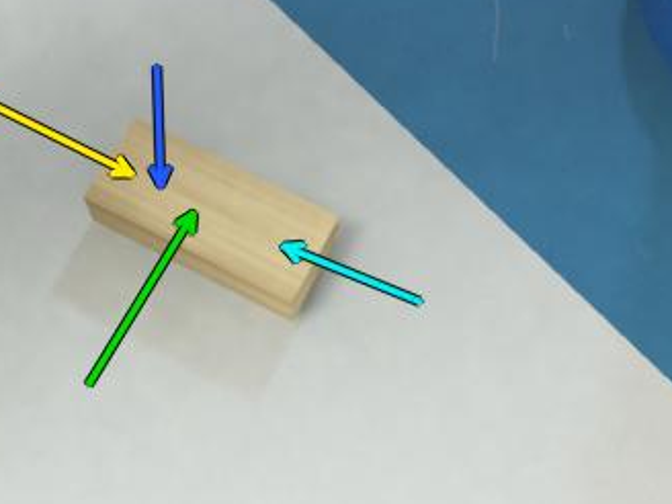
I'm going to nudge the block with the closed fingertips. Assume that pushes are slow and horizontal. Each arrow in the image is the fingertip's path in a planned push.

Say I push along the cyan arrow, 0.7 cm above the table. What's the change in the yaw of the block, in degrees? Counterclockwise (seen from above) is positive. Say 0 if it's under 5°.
0
